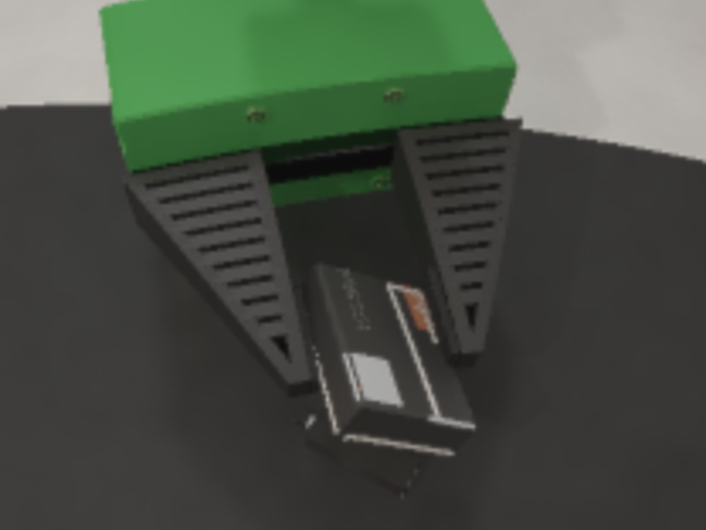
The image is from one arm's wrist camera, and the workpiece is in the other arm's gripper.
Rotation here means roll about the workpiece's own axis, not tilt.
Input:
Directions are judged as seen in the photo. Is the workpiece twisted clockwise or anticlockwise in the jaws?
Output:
clockwise
